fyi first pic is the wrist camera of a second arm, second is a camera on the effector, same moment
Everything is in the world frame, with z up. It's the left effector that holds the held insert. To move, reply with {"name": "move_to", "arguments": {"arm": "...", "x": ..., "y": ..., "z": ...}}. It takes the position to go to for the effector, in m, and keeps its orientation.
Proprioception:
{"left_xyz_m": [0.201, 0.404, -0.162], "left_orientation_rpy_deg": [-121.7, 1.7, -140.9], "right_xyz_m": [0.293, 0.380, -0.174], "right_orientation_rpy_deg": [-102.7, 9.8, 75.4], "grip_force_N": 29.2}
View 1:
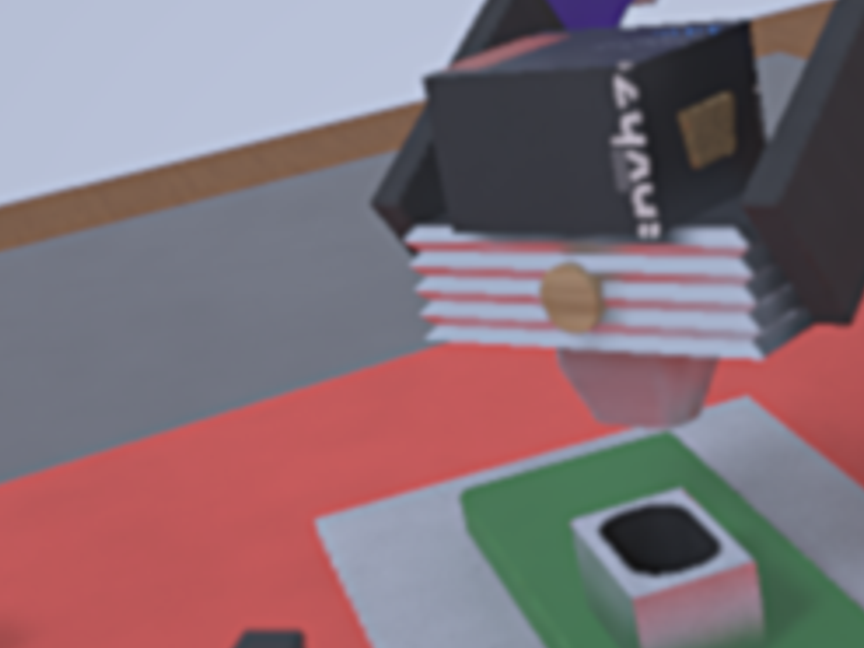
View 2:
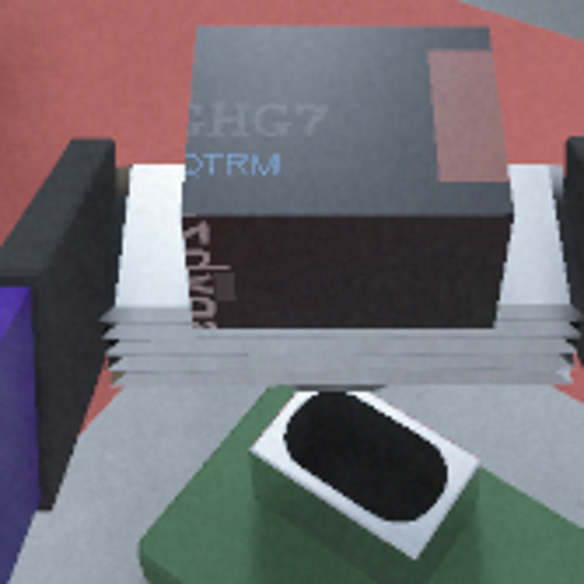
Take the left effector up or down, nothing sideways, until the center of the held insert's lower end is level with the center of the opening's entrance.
{"name": "move_to", "arguments": {"arm": "left", "x": 0.201, "y": 0.404, "z": -0.181}}
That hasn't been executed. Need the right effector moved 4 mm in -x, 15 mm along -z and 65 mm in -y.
{"name": "move_to", "arguments": {"arm": "right", "x": 0.289, "y": 0.315, "z": -0.189}}
